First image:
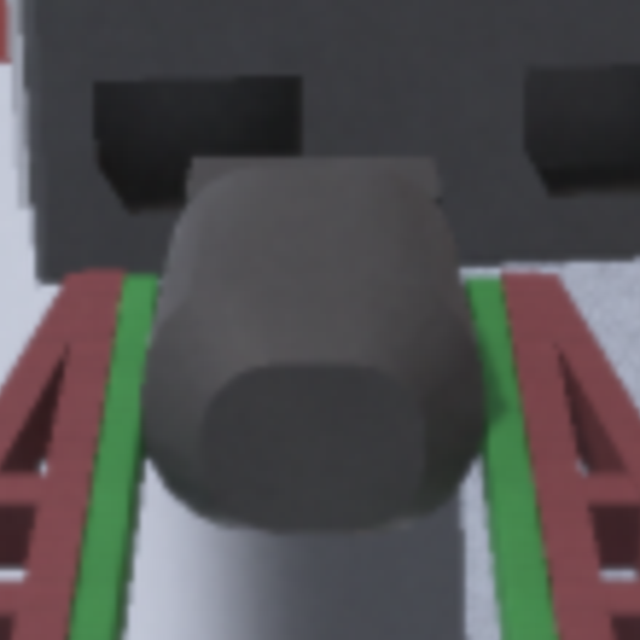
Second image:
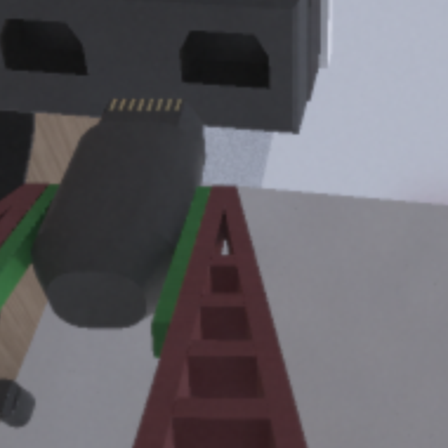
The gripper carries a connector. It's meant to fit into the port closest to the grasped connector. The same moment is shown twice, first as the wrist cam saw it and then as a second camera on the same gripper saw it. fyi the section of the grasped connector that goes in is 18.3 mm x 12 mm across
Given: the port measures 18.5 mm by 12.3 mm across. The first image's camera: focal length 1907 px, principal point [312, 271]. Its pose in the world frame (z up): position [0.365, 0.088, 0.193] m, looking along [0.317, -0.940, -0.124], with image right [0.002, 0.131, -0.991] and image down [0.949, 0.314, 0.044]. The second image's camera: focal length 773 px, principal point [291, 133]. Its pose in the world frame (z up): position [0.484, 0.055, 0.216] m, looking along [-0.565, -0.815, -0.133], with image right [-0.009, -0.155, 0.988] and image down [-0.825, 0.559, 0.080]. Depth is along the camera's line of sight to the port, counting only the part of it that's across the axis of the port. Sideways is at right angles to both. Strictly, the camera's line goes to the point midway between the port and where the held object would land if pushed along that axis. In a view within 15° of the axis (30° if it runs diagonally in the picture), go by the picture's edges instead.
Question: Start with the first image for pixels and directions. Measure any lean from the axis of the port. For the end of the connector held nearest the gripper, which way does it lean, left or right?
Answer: left
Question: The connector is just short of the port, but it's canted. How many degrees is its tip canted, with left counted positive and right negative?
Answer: -7°
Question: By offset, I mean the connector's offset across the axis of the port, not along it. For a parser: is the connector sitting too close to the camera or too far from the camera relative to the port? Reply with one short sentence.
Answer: It is too far from the camera.
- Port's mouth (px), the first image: [198, 145]
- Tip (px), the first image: [312, 231]
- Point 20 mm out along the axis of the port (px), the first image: [217, 208]
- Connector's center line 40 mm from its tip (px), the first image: [312, 441]
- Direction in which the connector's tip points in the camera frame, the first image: [0.00, -0.32, 0.95]
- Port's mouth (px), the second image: [224, 59]
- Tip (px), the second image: [151, 127]
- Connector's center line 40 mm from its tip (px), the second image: [99, 295]
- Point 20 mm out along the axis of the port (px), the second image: [198, 112]
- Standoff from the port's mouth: 2.6 cm
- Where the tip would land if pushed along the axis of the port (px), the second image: [190, 55]
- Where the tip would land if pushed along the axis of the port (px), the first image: [274, 146]
